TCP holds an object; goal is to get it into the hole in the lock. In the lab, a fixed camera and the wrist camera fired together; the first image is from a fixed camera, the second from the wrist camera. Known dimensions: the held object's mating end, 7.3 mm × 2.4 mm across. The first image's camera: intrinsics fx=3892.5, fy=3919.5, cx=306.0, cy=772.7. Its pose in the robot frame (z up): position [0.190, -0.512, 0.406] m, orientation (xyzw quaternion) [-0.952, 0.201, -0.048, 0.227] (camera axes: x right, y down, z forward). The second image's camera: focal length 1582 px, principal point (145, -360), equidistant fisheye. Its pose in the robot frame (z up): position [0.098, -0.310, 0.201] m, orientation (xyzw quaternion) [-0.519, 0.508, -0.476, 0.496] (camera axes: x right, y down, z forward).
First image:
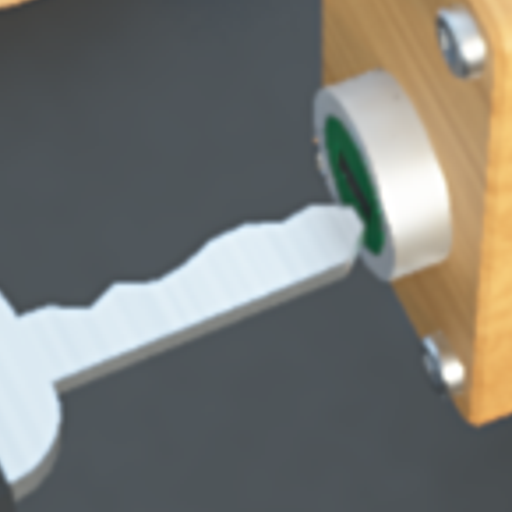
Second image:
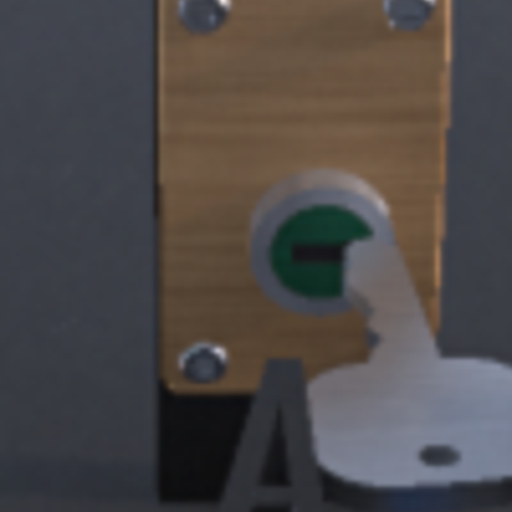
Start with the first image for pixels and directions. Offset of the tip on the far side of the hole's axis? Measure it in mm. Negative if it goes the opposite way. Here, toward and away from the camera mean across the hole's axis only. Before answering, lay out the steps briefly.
The first image: tip at (357, 225), hole at (354, 185)
The second image: tip at (365, 247), hole at (323, 252)
Let g be the gap along the axis, d the offset away from the first image's camera, and s the offset downward in the first image
s ≈ 3.4 mm
In the first image it looks 0.9 mm out along the axis: 0.97 g + 0.24 d = 0.9
In the second image it looks 5.1 mm across the axis (right is positive): -0.68 d + 0.73 s = 5.1
Solving: g = 1.9 mm, d = -3.8 mm
=> -3.8
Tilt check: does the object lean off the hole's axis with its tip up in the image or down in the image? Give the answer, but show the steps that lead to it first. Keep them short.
Tip at (357, 225)
30 mm back along its center line: (52, 349)
If it were straight, that would be at (47, 339)
The difference has a component of 10.9 px down in the image
At about 11.5 px/mm, that's 10.9 / 11.5 = 0.9 mm
Its tail end leans asin(0.9 / 30) = 2° that way, so its tip points up in the image
=> Up
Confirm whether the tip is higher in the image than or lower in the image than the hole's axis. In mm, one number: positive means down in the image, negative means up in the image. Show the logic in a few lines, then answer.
Tip at (357, 225), hole at (354, 185)
Gap along the axis ≈ 1.9 mm
Pushed straight in, it lands at (376, 218)
Its miss has a component of 38.6 px down in the image
Scale that way ≈ 11.26 px/mm
Offset = 38.6 / 11.26 = 3.4 mm
=> 3.4
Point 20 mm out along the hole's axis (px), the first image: (150, 260)
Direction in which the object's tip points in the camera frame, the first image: [0.90, -0.39, 0.20]
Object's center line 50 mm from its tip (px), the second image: (436, 466)
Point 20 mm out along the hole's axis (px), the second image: (336, 327)
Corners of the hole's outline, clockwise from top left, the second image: (291, 243), (355, 241), (354, 262), (291, 263)
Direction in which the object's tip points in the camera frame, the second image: [-0.01, -0.06, 1.00]
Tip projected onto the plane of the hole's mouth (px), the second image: (363, 241)
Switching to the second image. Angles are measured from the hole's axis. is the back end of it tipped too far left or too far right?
right
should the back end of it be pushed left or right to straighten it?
left
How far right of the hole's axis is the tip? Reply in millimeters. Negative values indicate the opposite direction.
5.1
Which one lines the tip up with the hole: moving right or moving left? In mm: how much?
Left, 5.1 mm
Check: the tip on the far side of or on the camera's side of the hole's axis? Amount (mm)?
Camera's side, 0.3 mm
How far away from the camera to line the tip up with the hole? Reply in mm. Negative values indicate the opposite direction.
0.3
